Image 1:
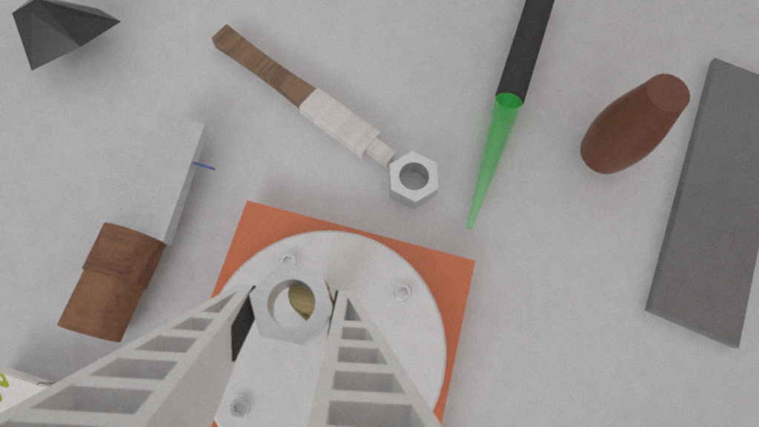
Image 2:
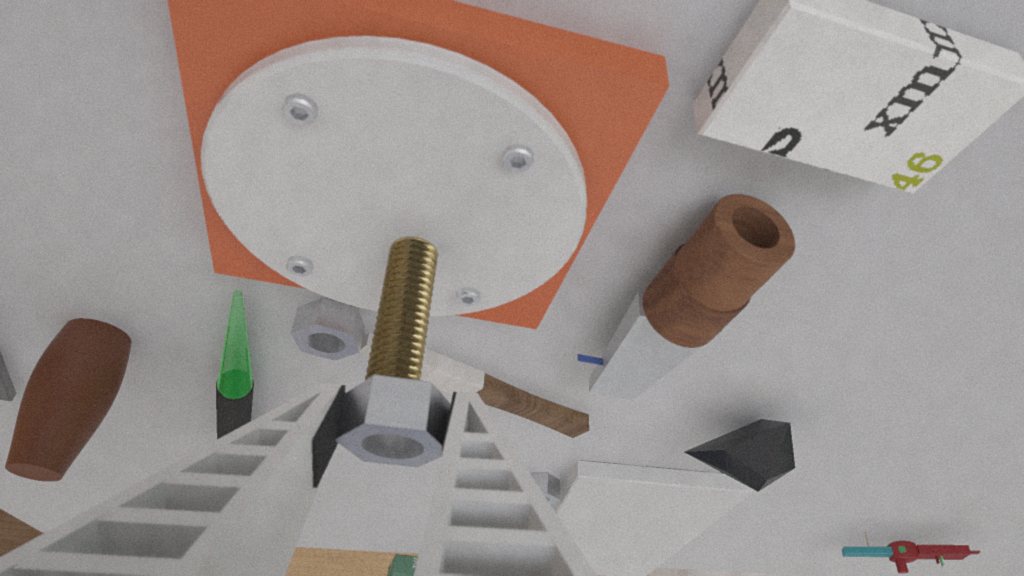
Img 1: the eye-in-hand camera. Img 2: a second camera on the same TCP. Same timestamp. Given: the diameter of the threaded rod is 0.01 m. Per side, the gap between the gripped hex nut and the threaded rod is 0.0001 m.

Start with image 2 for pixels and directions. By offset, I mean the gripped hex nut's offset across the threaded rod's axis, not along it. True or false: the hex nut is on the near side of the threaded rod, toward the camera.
True
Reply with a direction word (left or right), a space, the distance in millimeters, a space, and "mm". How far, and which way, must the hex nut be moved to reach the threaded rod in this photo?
left 1.7 mm
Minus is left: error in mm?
1.7 mm
